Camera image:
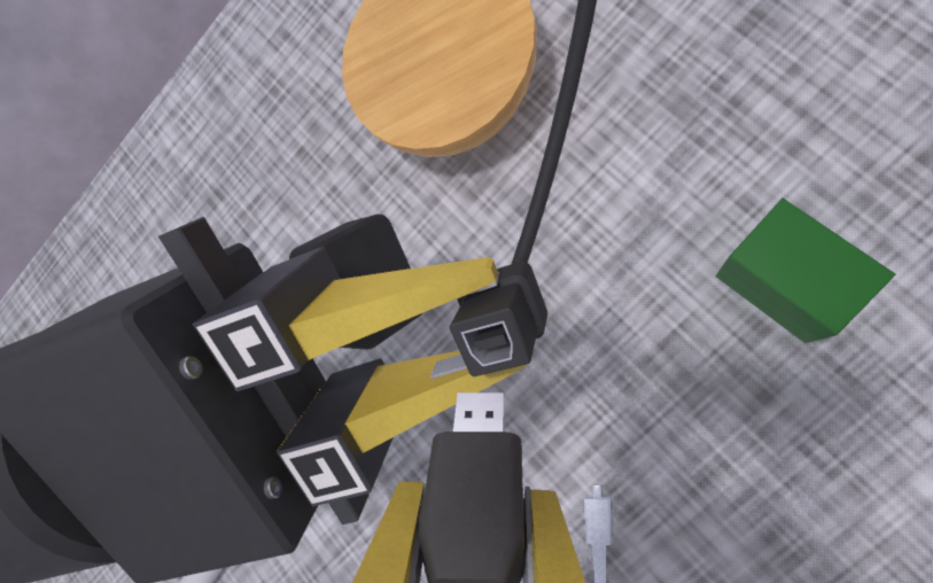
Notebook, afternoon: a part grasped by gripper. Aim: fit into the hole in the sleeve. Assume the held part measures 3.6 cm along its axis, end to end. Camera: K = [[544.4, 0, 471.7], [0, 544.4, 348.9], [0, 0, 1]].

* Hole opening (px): x=489, y=344
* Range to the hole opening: 11.0 cm
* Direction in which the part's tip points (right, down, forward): [0.05, -0.60, 0.80]
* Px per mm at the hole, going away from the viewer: 4.3

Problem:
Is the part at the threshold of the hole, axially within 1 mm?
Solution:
No
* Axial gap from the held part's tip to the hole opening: 15.9 mm
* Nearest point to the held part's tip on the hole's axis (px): x=473, y=387
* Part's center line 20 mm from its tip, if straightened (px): x=455, y=484
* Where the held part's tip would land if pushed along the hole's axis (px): x=495, y=362

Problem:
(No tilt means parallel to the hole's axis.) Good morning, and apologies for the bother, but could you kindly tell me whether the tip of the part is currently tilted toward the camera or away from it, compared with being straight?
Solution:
Toward

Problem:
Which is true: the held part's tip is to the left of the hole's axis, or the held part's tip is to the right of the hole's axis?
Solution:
Right

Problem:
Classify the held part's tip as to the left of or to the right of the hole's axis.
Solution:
Right

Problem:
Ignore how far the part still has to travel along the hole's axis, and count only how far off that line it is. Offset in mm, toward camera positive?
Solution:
-3.5 mm

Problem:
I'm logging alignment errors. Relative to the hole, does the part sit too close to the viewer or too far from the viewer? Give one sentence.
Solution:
It sits too far from the viewer.

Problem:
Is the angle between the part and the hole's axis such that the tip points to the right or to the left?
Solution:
Left

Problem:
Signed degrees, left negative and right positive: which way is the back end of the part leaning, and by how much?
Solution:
+10°

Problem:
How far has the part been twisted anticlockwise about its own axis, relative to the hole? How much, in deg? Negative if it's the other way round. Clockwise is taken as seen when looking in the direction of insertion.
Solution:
-20
